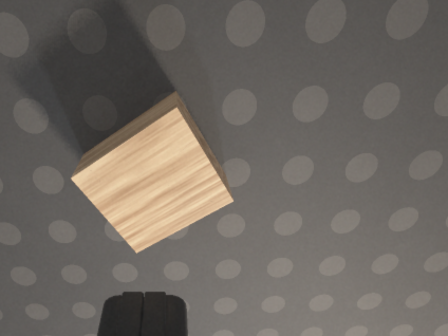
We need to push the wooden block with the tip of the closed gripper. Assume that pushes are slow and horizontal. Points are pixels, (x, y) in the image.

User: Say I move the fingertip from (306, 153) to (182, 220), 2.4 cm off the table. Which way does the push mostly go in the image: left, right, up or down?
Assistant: left

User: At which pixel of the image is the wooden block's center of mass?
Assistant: (155, 176)

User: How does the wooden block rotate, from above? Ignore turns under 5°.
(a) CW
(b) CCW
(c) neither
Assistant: a
